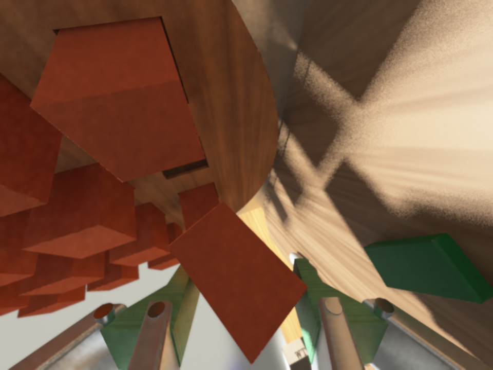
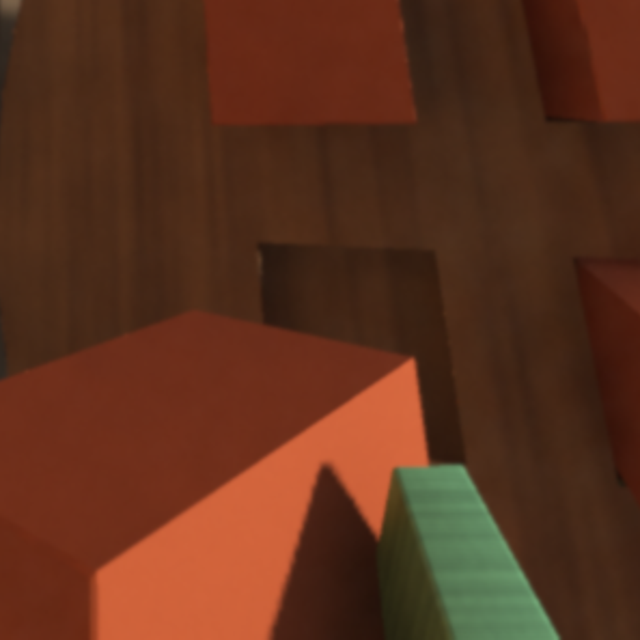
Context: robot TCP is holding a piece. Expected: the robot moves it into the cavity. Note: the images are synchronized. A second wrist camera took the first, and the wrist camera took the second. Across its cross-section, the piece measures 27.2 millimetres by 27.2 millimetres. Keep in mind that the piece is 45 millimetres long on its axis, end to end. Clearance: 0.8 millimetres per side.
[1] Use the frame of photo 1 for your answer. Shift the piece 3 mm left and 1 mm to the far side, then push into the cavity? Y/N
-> No. Swing the piece's rear end 23 degrees left and 5 degrees to the far side, pivoting on its tip. Then make that move, and guide it straight in.
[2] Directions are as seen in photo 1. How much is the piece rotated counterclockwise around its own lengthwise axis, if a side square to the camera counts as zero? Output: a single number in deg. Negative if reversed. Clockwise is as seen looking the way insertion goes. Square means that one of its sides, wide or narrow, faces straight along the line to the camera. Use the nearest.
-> -1
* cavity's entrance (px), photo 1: (181, 160)
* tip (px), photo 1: (204, 230)
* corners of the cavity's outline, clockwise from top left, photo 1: (144, 150), (199, 136), (209, 167), (166, 179)
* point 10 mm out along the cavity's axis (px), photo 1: (184, 173)
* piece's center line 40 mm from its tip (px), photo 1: (266, 304)
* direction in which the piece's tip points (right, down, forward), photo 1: [-0.70, -0.62, 0.37]
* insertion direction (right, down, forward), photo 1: [-0.35, -0.81, 0.46]
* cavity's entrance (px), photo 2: (353, 345)
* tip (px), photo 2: (306, 478)
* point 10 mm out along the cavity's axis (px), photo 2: (350, 365)
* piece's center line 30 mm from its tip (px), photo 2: (110, 629)
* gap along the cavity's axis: 46 mm
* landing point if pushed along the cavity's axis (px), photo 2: (336, 345)
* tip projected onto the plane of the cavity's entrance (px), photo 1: (185, 158)
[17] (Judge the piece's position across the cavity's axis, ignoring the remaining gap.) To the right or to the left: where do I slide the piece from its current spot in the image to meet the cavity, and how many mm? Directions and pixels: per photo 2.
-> To the right, 2 mm
